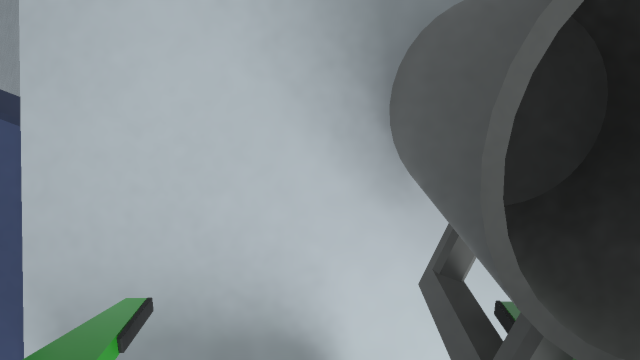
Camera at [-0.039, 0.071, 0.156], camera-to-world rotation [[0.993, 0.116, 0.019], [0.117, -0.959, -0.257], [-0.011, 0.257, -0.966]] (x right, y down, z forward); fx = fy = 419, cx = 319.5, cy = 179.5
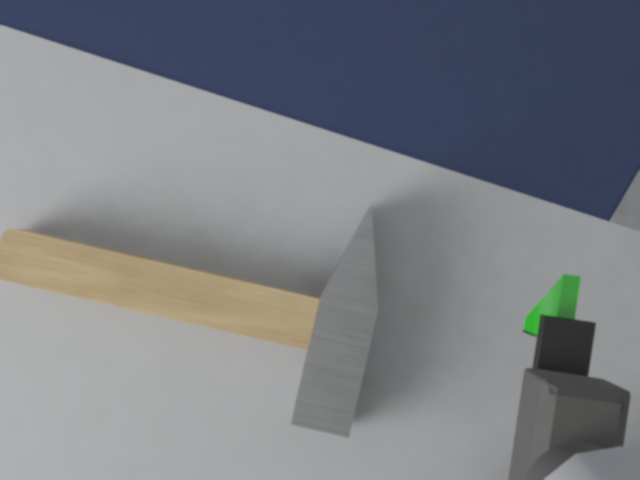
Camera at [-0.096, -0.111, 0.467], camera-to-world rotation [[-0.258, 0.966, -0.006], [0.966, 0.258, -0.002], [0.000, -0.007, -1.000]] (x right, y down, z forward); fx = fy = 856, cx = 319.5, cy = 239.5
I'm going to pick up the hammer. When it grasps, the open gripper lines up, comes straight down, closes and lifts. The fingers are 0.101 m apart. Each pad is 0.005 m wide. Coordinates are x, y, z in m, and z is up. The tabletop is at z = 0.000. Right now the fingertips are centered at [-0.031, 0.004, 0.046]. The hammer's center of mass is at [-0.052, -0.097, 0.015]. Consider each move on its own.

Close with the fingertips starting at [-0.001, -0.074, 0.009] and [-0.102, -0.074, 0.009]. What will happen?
It slips out as the fingers close.

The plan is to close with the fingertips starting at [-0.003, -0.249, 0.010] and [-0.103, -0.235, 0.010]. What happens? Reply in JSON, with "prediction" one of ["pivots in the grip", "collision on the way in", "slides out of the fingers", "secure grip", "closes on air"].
{"prediction": "pivots in the grip"}
